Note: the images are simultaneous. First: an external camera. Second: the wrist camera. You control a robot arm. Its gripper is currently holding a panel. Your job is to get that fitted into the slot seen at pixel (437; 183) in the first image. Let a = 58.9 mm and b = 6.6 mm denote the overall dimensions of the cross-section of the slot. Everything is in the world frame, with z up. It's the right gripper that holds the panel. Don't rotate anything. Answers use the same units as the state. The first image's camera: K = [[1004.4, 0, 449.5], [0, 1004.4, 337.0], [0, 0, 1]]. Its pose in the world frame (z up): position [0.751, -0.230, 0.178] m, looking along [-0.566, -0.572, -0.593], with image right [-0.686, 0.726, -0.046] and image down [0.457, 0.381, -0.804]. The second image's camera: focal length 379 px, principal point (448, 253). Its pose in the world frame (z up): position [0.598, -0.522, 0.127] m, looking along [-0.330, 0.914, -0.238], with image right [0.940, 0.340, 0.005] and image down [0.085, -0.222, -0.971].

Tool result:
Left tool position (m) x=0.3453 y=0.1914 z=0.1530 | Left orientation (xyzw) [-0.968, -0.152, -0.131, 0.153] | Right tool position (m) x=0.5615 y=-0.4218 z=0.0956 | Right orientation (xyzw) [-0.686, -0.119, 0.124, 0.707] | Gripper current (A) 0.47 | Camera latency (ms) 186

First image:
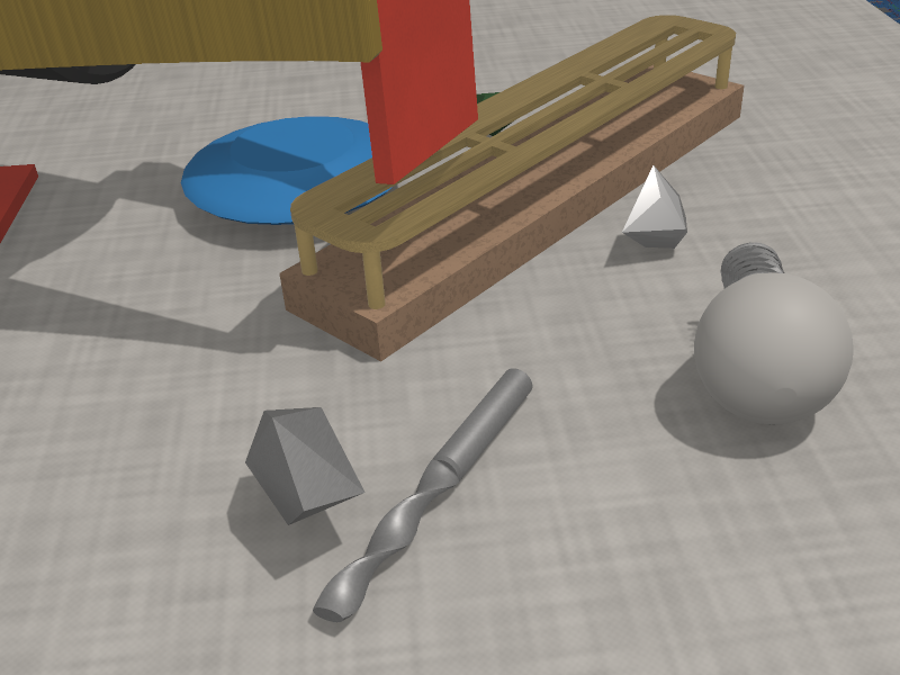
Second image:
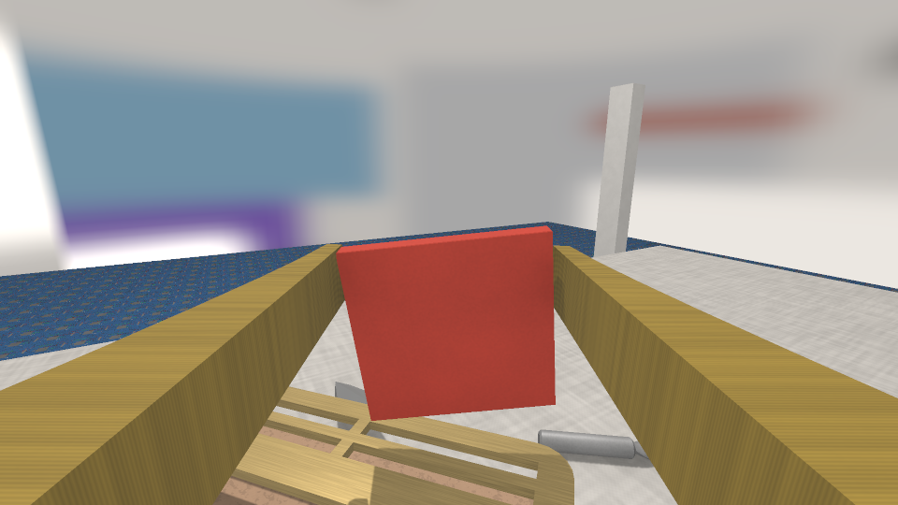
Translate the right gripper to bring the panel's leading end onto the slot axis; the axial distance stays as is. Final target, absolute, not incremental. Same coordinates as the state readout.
x=0.5568 y=-0.4249 z=0.0956
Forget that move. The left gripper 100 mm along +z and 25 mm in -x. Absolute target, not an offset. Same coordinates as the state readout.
x=0.3203 y=0.1914 z=0.2530
